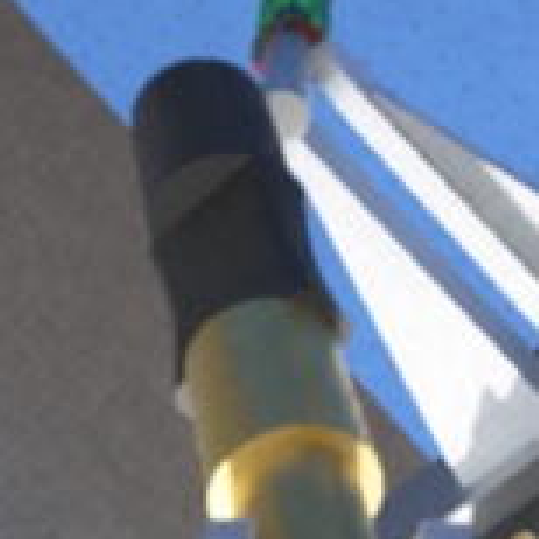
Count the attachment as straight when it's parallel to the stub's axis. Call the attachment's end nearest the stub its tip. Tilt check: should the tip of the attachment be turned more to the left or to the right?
right
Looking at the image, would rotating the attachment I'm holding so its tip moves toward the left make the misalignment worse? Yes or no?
Yes
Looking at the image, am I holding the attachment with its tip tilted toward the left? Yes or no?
Yes
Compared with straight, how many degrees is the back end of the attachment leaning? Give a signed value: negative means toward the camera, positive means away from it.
+5°
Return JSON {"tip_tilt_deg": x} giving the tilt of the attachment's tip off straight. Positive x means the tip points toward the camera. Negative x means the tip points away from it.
{"tip_tilt_deg": 5}
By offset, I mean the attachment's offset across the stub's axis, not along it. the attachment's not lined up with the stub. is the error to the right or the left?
to the left
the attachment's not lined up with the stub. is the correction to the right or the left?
to the right
